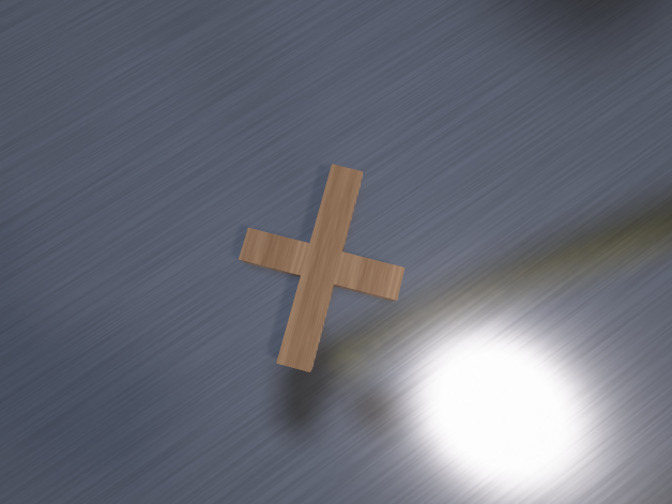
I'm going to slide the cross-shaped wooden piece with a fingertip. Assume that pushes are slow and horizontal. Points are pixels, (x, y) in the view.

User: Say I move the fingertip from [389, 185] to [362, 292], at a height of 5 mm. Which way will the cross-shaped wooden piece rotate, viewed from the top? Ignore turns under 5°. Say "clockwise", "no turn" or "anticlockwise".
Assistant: clockwise
